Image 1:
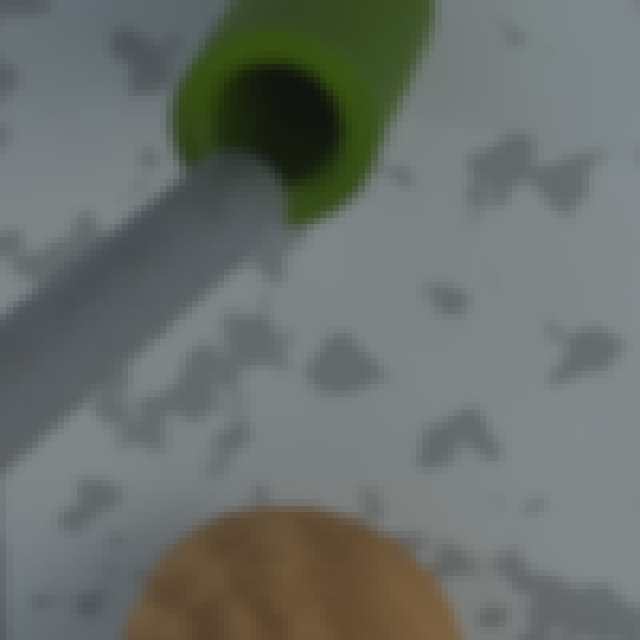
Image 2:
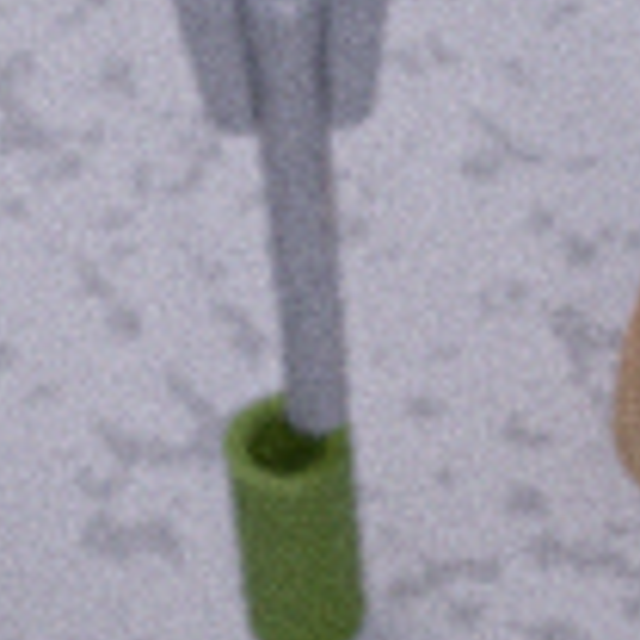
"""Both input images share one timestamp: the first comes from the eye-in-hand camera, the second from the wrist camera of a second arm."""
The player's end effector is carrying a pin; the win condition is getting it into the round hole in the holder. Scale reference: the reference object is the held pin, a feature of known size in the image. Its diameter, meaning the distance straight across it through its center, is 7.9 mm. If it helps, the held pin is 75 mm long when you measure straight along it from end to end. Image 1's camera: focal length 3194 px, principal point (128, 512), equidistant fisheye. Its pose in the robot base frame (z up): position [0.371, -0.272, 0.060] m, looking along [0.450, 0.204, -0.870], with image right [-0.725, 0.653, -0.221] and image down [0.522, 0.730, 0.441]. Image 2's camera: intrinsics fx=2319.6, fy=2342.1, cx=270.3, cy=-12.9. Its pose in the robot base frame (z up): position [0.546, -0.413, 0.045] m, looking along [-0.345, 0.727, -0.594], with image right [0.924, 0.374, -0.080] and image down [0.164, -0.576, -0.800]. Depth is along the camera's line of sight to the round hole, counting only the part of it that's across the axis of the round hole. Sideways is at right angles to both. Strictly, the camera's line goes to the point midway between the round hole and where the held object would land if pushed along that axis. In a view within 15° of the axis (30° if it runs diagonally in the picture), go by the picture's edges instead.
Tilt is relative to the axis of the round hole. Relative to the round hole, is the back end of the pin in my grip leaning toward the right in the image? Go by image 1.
No

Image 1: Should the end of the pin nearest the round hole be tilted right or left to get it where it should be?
left

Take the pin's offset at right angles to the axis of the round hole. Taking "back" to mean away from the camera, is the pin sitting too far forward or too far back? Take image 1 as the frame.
too far back

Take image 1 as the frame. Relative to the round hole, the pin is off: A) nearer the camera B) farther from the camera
B

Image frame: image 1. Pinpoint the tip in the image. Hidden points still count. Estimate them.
(240, 196)

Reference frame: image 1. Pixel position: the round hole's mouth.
(273, 129)

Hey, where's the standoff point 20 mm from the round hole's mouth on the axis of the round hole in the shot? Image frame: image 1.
(223, 222)

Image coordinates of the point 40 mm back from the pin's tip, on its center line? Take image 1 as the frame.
(33, 366)

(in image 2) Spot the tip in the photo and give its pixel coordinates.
(318, 408)

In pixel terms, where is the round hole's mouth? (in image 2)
(287, 440)

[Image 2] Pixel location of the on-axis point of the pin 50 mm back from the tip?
(294, 142)

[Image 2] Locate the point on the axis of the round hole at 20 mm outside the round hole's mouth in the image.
(275, 322)

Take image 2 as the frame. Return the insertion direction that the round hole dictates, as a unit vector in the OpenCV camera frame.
[0.08, 0.80, 0.59]

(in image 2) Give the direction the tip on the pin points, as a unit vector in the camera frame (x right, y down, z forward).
[0.07, 0.69, 0.72]

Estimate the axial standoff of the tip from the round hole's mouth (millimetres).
4.9 mm

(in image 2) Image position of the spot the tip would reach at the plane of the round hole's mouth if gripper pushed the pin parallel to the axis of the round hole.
(321, 436)

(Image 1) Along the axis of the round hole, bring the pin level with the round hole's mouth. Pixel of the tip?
(252, 174)
